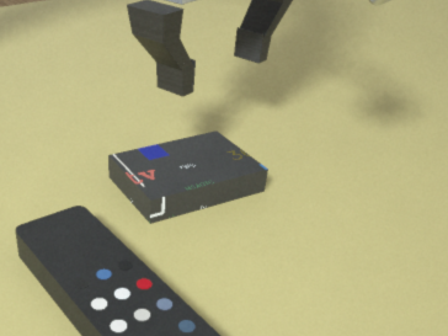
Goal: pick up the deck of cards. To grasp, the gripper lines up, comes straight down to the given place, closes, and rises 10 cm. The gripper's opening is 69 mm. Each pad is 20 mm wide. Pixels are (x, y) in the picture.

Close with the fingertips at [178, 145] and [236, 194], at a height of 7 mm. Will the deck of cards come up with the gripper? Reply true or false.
true
